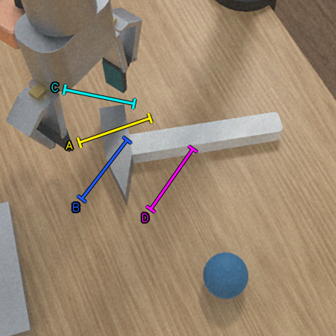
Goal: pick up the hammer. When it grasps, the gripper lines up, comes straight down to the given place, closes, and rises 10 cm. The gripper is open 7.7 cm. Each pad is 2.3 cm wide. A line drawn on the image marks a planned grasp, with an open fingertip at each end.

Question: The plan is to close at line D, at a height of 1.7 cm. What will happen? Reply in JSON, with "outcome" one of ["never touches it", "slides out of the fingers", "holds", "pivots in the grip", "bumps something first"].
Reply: {"outcome": "bumps something first"}
